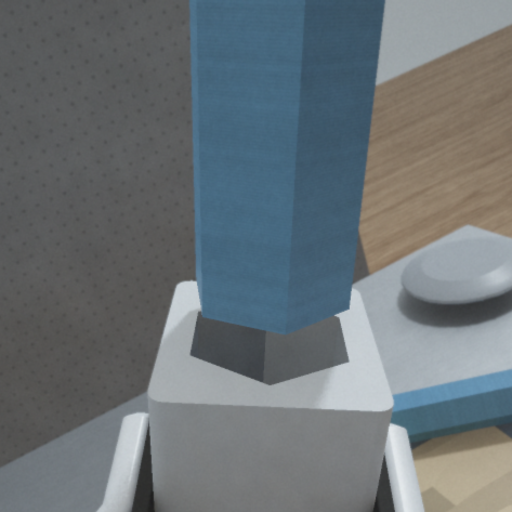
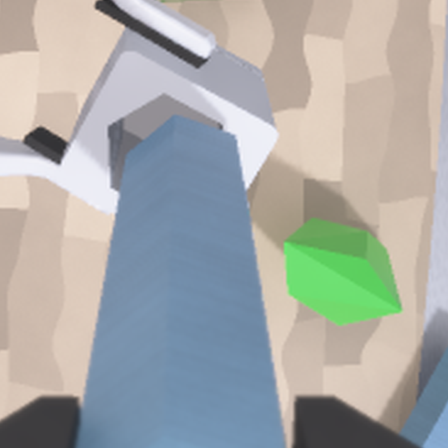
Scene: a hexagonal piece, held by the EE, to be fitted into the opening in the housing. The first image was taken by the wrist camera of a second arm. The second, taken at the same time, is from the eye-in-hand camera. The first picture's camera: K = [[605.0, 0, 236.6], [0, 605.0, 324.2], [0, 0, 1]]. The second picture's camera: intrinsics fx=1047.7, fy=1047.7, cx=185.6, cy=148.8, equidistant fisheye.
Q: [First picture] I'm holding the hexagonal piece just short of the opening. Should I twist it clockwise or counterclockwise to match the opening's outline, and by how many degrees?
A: Clockwise, 9 degrees.
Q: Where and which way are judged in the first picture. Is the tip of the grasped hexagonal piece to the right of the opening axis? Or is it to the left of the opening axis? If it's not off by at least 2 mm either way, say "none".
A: none
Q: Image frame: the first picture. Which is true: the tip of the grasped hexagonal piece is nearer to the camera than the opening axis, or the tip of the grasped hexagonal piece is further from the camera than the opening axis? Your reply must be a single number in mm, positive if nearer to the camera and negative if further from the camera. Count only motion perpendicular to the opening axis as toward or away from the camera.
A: -4.9
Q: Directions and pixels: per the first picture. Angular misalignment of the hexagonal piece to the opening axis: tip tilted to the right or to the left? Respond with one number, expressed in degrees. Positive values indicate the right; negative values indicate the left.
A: 1
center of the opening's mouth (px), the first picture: [268, 335]
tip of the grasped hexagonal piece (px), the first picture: [269, 293]
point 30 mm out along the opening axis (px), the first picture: [280, 138]
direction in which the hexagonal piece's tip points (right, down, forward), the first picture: [-0.01, 0.87, 0.49]
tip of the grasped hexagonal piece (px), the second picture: [186, 174]
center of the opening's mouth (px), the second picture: [165, 156]
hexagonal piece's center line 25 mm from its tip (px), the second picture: [186, 219]
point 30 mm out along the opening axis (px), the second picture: [160, 209]
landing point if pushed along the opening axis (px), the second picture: [187, 167]
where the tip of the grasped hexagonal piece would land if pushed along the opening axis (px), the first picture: [267, 319]
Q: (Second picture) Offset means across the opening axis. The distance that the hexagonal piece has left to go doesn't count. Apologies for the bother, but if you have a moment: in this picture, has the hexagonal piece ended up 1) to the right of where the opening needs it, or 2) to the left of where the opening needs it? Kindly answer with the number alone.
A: 1
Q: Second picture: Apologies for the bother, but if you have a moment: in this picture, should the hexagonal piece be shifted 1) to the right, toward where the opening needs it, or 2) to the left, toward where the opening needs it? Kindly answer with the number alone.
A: 2
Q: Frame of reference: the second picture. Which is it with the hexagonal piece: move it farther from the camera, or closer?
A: Move it closer to the camera, 2.0 mm.
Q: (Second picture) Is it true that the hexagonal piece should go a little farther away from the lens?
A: No
